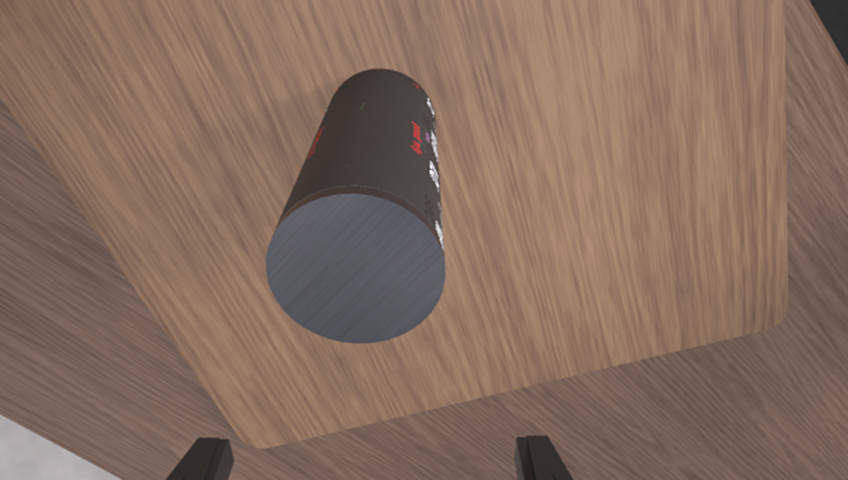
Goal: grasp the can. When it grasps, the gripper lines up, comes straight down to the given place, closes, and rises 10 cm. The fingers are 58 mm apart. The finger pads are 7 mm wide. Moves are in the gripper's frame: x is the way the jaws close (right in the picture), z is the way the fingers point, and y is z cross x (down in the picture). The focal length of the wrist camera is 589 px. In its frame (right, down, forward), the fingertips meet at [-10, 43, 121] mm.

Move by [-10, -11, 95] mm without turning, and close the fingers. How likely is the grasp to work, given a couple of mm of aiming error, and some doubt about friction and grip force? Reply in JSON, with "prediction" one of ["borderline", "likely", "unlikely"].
{"prediction": "likely"}

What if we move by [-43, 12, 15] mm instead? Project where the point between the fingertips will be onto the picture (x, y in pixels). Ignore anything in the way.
[201, 431]

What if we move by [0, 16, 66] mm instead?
[390, 314]

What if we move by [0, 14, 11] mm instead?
[379, 449]

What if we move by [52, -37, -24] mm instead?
[723, 402]

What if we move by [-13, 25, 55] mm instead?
[348, 358]

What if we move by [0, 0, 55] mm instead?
[386, 292]

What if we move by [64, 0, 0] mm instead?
[682, 445]
